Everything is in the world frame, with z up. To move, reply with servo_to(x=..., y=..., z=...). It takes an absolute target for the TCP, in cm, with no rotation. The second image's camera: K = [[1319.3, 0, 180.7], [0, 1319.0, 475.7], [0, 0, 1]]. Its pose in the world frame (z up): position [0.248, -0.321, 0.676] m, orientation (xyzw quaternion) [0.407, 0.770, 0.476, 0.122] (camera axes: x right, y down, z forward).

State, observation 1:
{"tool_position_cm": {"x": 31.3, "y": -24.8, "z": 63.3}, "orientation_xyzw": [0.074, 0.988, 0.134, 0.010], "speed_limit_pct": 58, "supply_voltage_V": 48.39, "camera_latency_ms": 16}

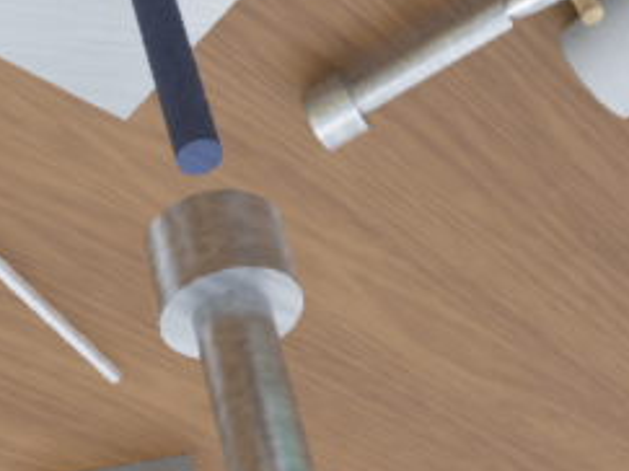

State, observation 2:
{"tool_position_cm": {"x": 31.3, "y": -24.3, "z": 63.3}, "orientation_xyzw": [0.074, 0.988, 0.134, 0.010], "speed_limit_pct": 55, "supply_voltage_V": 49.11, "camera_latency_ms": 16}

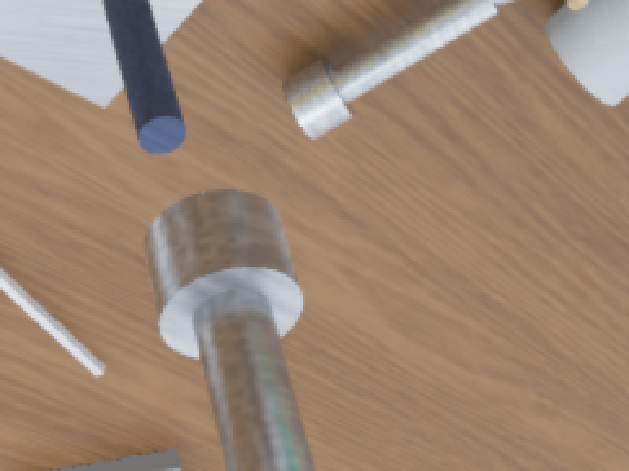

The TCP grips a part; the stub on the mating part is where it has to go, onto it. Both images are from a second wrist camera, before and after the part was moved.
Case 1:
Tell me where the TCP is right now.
{"x": 31.3, "y": -24.3, "z": 63.3}
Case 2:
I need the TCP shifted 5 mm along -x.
servo_to(x=30.8, y=-24.3, z=63.3)
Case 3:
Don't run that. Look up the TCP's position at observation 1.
{"x": 31.3, "y": -24.8, "z": 63.3}
